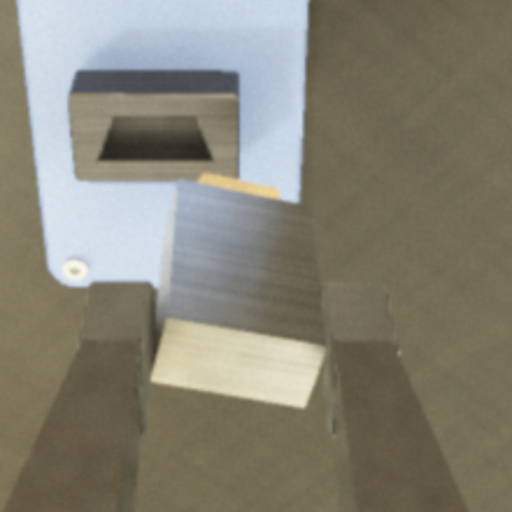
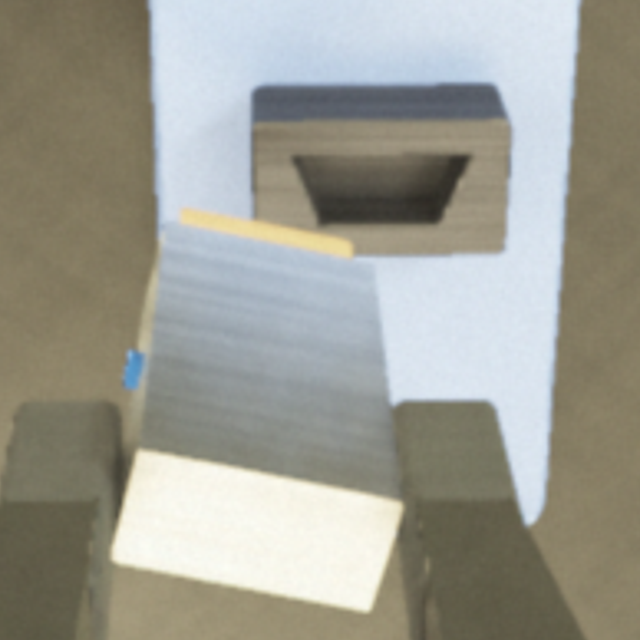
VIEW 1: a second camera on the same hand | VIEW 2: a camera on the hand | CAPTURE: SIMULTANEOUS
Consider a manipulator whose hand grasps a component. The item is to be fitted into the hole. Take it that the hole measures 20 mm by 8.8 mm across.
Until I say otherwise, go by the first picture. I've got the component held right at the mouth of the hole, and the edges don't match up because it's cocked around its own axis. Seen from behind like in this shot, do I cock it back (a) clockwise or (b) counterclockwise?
b

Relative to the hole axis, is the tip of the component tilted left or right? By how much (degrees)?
left, 1 degree

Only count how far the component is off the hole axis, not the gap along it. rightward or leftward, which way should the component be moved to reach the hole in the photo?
leftward

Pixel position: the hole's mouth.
[155, 140]

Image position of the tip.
[235, 197]

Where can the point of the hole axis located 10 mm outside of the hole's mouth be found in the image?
[150, 171]

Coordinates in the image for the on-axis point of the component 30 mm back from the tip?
[237, 318]

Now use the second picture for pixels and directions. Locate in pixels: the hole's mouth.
[380, 191]

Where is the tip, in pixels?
[257, 251]

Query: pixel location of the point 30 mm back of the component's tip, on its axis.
[256, 451]

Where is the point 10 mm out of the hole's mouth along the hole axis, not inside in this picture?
[389, 240]

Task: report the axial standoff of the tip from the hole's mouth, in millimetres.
14.8 mm

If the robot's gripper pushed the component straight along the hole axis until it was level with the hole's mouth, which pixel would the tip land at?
[256, 177]

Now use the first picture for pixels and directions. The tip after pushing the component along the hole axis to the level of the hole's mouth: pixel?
[236, 150]

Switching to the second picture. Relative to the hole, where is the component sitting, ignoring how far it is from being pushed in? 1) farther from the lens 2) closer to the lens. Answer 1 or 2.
2

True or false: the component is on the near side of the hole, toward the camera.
True

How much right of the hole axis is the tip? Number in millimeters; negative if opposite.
-13.6

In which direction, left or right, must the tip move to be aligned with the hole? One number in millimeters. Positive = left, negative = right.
-13.6

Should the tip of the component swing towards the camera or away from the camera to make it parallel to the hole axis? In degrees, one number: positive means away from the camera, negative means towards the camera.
0
